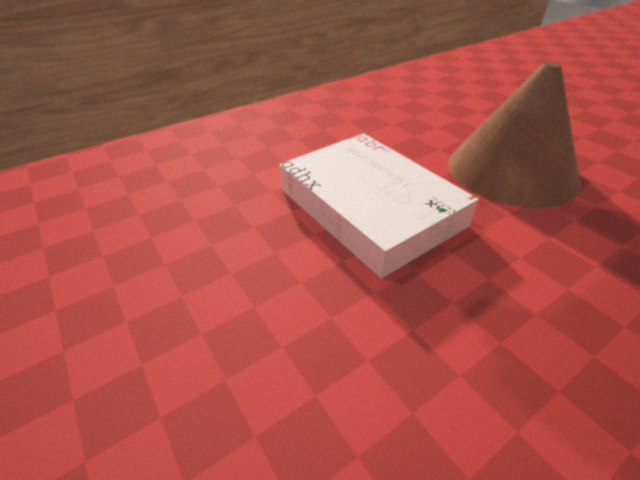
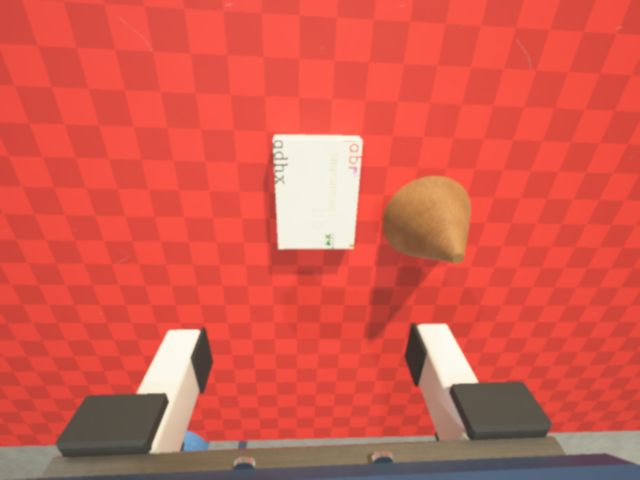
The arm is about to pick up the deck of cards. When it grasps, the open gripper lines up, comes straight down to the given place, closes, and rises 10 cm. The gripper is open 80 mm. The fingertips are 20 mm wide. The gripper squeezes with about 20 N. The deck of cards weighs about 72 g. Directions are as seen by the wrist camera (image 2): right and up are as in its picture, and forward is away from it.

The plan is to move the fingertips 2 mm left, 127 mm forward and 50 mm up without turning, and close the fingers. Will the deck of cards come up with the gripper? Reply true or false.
true
